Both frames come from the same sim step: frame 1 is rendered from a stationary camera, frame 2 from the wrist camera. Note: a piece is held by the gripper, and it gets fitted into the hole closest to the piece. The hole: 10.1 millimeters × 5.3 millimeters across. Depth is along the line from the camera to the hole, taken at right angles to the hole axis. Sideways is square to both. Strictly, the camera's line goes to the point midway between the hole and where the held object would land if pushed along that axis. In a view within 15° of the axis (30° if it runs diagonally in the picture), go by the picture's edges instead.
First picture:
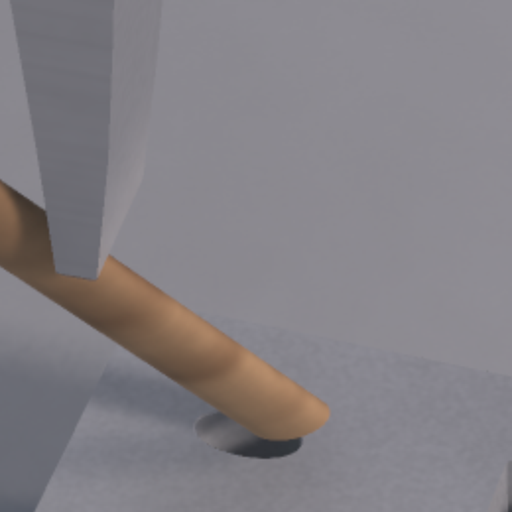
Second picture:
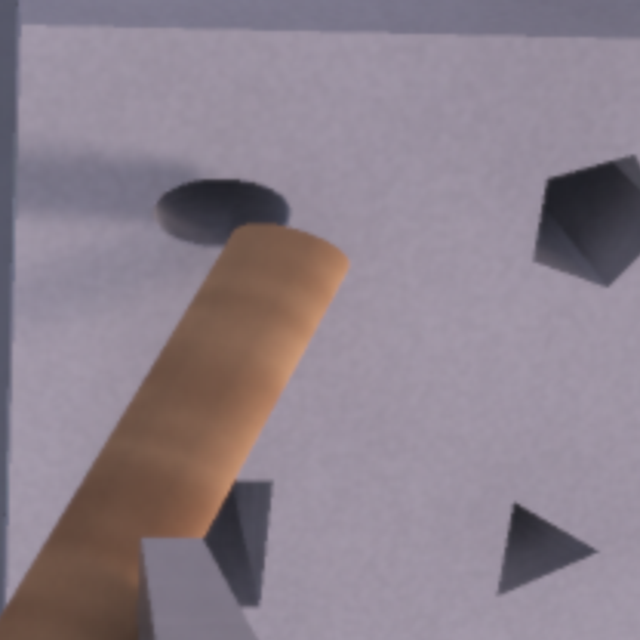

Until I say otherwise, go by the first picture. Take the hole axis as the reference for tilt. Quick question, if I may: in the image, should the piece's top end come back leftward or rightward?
It should come back 33° rightward.
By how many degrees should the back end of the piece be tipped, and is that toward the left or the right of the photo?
33°, toward the right.
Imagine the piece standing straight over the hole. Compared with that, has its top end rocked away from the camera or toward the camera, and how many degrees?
Toward the camera, 12 degrees.
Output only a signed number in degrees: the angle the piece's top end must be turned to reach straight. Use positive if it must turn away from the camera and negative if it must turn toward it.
12
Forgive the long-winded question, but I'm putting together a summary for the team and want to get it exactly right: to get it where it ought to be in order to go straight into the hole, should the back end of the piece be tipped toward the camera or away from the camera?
Away
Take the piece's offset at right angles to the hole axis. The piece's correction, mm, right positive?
-4 mm
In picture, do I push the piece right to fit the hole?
No
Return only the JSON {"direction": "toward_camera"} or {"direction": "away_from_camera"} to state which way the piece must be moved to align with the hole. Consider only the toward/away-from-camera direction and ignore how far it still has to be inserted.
{"direction": "away_from_camera"}
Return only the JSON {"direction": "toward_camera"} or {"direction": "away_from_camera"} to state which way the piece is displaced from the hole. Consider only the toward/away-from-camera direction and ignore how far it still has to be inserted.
{"direction": "toward_camera"}
